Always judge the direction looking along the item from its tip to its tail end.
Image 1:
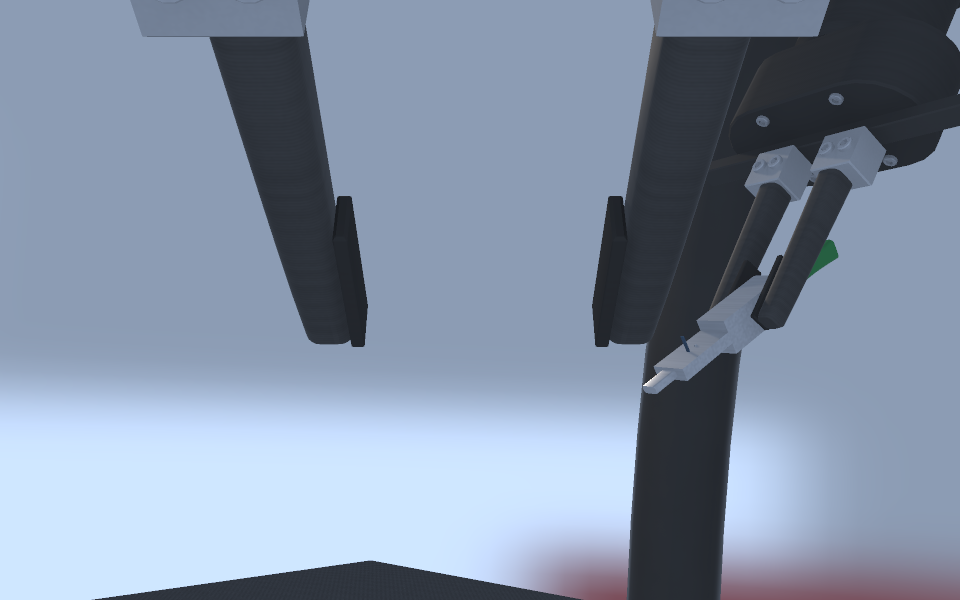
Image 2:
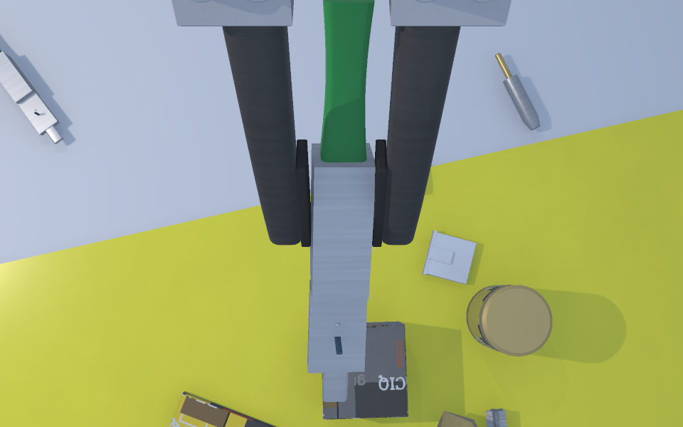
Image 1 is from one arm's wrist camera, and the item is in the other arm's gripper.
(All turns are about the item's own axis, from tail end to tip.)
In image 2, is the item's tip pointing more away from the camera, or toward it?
away
